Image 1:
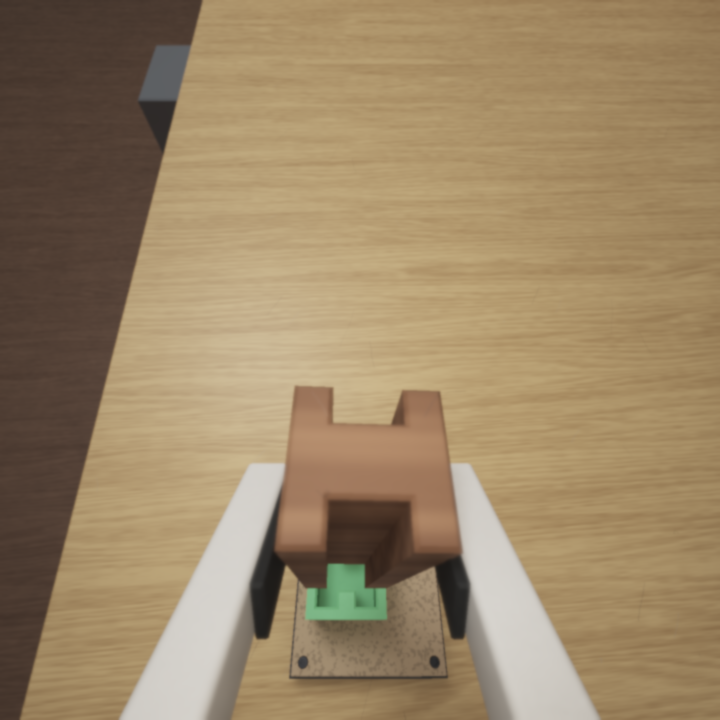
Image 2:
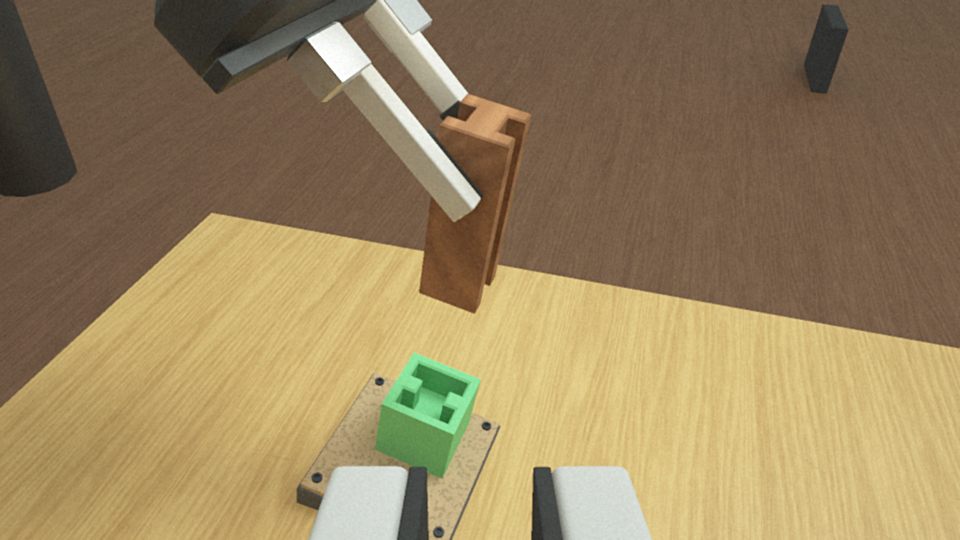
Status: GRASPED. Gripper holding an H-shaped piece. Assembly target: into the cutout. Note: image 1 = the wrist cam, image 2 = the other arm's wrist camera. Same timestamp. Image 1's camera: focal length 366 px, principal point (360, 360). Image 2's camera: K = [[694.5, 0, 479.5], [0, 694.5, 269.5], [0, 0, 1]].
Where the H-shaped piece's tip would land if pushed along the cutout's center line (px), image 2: (434, 391)
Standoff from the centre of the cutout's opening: 68.8 mm
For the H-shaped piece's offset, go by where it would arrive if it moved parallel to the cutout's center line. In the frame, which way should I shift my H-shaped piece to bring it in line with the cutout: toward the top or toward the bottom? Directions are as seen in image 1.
bottom
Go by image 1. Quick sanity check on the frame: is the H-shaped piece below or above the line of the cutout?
Above
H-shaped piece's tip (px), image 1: (346, 544)
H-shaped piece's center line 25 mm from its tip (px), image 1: (350, 529)
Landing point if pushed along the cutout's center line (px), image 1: (346, 570)
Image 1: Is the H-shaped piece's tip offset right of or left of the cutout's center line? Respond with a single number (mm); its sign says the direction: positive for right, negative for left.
-0.4
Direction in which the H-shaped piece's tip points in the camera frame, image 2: [-0.15, 0.73, 0.67]
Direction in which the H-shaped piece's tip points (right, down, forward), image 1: [-0.07, 0.57, 0.82]
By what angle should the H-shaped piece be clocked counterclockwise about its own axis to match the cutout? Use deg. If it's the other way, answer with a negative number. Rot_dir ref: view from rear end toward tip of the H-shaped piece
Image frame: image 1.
0.0
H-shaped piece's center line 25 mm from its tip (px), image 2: (465, 240)
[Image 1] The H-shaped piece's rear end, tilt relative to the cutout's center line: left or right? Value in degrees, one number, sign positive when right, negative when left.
+2.4
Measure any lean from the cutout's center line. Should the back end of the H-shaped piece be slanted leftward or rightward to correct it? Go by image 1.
It should be slanted leftward.
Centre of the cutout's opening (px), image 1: (347, 572)
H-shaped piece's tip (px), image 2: (457, 286)
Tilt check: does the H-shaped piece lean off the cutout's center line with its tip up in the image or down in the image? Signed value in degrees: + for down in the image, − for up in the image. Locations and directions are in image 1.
-1.0
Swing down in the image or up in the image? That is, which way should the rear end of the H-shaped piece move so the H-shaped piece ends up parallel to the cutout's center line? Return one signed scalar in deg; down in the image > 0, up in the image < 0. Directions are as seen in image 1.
-1.0
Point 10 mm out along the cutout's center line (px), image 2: (435, 377)
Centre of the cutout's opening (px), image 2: (432, 391)
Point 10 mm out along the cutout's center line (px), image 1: (347, 569)
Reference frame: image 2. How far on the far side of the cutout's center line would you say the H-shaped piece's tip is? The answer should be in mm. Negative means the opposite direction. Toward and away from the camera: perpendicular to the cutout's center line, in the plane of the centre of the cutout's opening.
+0.1
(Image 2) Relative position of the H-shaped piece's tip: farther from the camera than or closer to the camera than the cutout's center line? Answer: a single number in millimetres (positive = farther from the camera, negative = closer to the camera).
+0.1
